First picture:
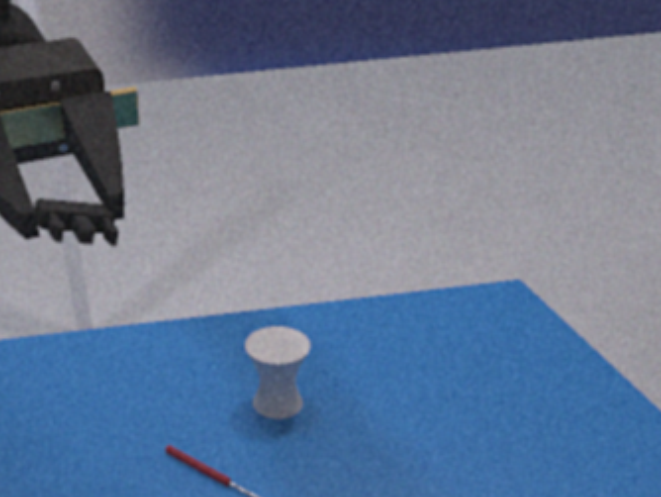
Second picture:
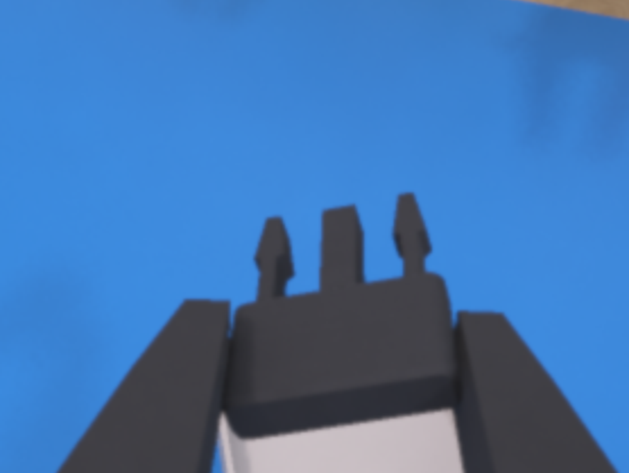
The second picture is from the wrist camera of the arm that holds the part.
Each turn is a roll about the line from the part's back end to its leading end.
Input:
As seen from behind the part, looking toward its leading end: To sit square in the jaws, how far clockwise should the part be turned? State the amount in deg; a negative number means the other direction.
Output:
17
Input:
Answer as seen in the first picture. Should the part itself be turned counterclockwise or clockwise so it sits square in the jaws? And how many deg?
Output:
17° counterclockwise
